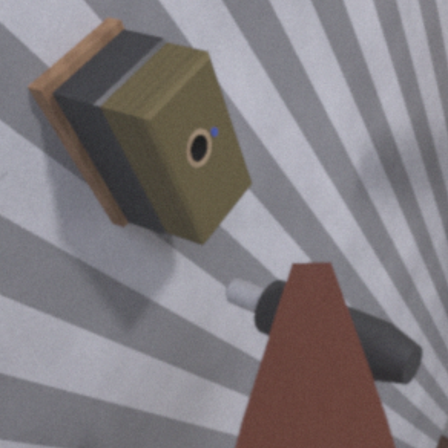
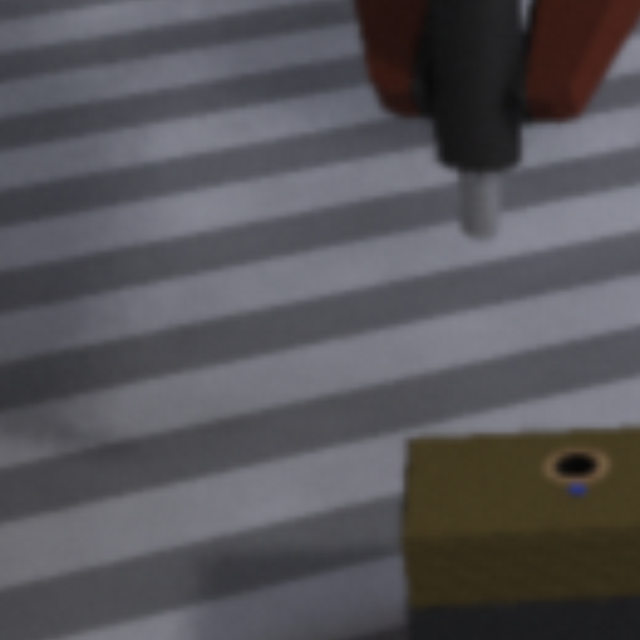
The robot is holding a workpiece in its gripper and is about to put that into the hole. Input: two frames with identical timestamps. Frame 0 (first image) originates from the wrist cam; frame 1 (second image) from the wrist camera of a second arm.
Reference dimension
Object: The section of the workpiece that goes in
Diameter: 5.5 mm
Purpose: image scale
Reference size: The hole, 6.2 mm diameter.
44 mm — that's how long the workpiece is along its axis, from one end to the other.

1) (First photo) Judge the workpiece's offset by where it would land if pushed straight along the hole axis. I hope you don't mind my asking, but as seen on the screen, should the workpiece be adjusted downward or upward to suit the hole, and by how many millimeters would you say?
Upward, 27.1 mm
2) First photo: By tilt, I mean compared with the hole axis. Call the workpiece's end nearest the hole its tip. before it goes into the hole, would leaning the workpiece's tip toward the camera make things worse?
no
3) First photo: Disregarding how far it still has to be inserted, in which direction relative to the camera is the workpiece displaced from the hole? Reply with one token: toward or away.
toward
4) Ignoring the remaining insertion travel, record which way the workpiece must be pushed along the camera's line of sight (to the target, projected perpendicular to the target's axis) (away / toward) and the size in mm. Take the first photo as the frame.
Away, 4.9 mm
